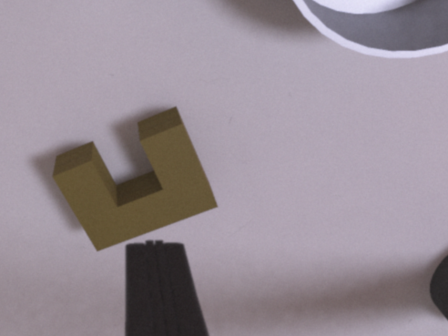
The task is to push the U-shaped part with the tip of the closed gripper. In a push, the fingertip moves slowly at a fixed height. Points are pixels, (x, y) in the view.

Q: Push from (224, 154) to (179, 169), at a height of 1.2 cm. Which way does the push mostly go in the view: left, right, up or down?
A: left

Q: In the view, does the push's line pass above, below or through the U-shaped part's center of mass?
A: Through it

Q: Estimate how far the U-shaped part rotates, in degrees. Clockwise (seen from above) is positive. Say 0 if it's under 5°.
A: 0
